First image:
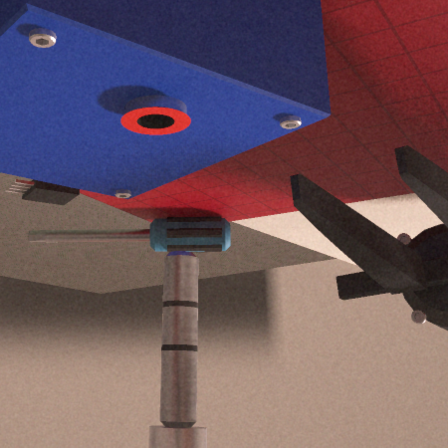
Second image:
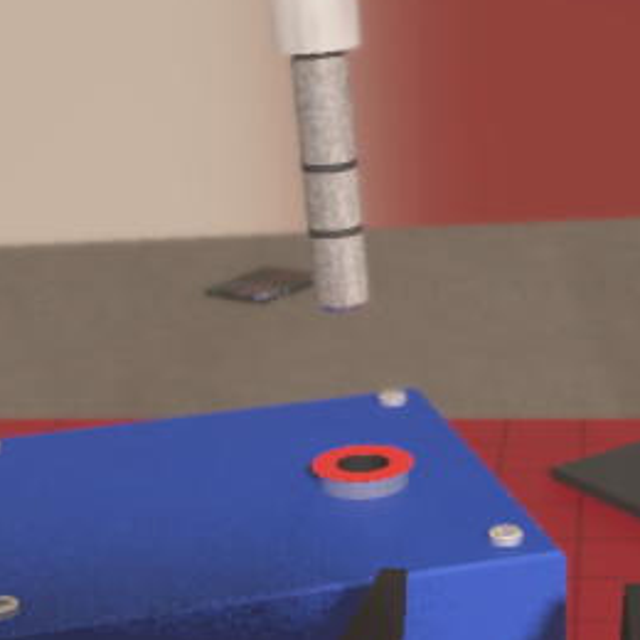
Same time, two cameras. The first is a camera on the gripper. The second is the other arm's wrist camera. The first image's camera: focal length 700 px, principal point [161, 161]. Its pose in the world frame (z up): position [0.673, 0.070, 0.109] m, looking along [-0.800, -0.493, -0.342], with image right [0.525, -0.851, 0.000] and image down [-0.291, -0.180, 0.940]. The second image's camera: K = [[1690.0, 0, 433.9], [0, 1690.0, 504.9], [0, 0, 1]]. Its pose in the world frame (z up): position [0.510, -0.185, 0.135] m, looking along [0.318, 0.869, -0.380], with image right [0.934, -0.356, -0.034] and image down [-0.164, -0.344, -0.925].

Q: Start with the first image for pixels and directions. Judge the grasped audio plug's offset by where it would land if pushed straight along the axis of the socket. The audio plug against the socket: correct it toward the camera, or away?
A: toward the camera
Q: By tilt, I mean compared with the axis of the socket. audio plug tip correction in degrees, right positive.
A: -1.6
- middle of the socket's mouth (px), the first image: [155, 121]
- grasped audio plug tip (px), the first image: [181, 253]
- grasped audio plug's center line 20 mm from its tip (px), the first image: [179, 366]
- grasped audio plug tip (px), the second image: [343, 307]
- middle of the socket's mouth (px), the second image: [362, 463]
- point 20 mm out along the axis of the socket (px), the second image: [354, 312]
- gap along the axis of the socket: 23.1 mm
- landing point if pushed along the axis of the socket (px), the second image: [353, 489]
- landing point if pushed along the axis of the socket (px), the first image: [180, 136]
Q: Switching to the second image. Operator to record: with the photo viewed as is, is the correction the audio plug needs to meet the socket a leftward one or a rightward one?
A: Rightward
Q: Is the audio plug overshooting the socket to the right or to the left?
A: left
